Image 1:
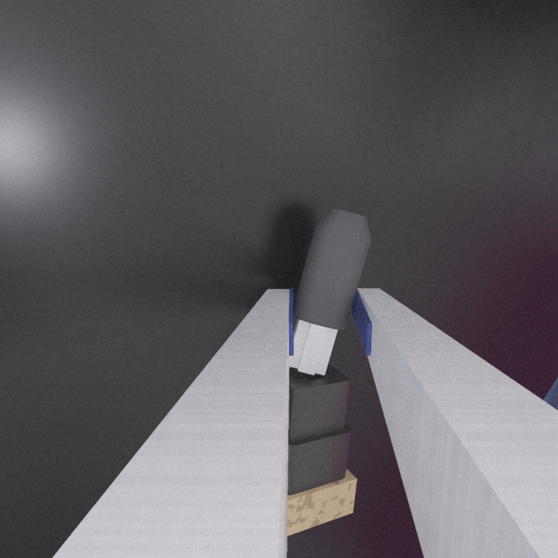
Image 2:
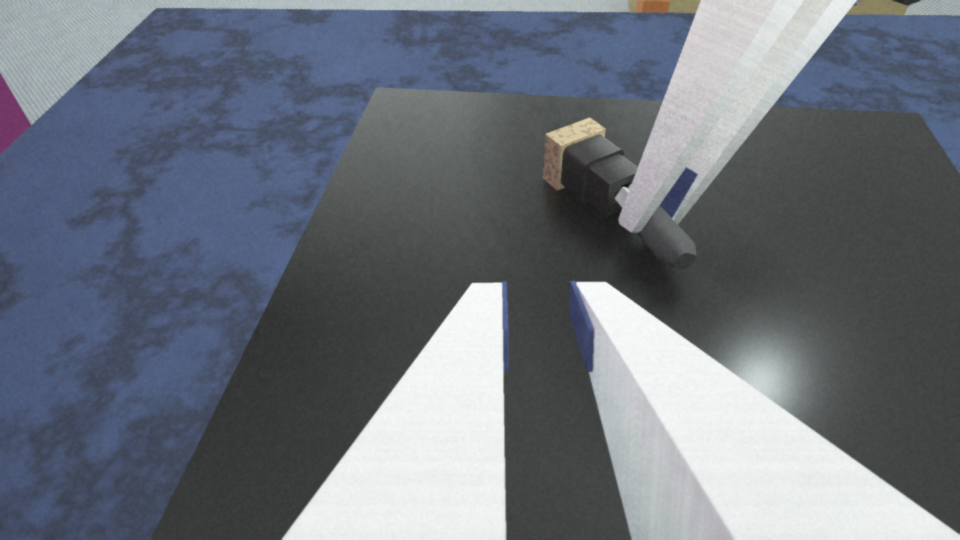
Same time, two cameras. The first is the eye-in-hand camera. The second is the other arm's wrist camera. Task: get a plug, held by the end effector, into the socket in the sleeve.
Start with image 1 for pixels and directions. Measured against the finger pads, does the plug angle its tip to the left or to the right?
left
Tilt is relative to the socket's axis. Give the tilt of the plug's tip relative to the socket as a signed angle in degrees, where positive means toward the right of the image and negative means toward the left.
-10.2°
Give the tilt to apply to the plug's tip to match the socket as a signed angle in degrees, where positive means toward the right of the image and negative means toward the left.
+10.2°
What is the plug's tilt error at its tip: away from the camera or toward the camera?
The tip is off by 6.0° toward the camera.
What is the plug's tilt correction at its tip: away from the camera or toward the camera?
The tip needs 6.0° away from the camera.
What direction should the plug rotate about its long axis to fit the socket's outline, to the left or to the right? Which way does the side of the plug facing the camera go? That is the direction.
right
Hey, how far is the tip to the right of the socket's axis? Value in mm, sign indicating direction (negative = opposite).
-0.6
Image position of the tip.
(305, 367)
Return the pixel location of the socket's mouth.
(306, 371)
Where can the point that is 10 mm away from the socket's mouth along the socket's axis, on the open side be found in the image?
(309, 340)
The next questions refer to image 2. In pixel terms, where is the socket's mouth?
(624, 193)
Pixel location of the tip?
(627, 195)
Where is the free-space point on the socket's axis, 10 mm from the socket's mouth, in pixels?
(638, 205)
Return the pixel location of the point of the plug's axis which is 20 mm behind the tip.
(649, 220)
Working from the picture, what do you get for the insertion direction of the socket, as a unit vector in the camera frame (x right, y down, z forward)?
[-0.52, -0.59, 0.62]
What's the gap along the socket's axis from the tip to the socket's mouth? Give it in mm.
1.4 mm
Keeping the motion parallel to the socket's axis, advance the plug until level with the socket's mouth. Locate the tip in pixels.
(625, 193)
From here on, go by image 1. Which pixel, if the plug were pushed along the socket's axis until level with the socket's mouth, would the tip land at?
(304, 371)
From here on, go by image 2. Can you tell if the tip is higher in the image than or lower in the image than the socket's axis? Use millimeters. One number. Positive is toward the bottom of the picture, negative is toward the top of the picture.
-0.4
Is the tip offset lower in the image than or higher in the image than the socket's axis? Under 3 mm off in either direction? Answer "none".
none
